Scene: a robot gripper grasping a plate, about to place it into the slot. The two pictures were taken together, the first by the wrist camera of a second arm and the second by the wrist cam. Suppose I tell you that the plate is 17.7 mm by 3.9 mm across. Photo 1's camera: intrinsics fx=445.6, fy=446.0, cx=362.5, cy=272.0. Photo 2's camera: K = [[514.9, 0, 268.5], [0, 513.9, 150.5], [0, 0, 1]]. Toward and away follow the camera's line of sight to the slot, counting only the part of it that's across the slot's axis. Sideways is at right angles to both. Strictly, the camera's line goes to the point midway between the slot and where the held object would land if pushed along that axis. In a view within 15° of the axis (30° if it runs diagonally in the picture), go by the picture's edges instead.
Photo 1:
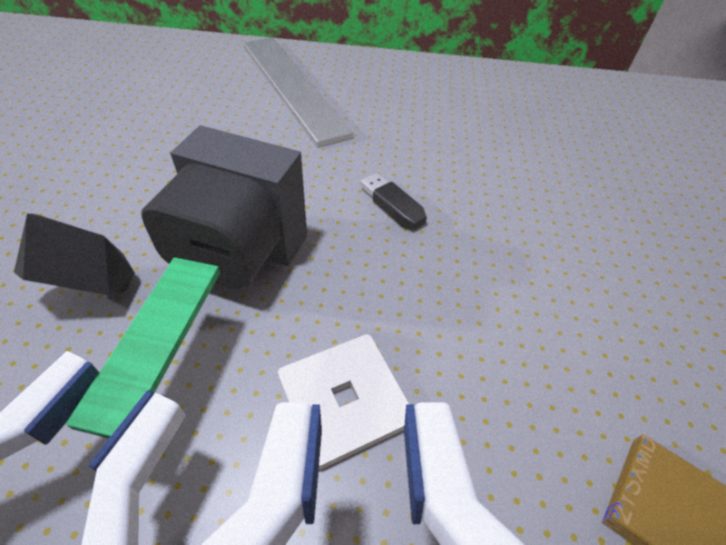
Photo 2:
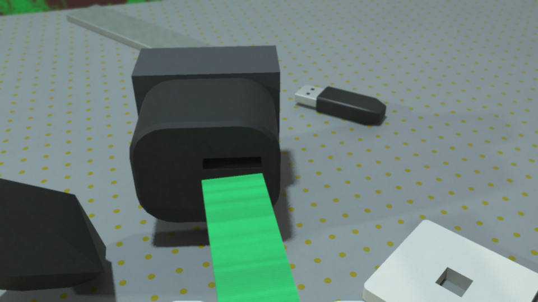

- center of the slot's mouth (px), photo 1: (210,248)
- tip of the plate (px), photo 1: (197,265)
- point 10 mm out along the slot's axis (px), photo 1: (195,266)
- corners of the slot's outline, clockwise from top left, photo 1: (188,238), (229,251), (231,258), (191,246)
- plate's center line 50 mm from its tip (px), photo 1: (125,385)
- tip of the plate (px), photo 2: (232,181)
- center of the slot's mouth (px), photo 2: (232,163)
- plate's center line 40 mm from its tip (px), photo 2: (255,287)
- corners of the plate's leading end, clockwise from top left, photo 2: (201,179), (262,172), (262,183), (202,190)
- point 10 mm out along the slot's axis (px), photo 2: (232,183)
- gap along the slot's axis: 9 mm
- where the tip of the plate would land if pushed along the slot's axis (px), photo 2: (232,163)
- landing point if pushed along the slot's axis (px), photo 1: (210,248)
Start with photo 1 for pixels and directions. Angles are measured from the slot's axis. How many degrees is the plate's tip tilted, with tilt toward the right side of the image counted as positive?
-6°
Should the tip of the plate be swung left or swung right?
It should be swung right.
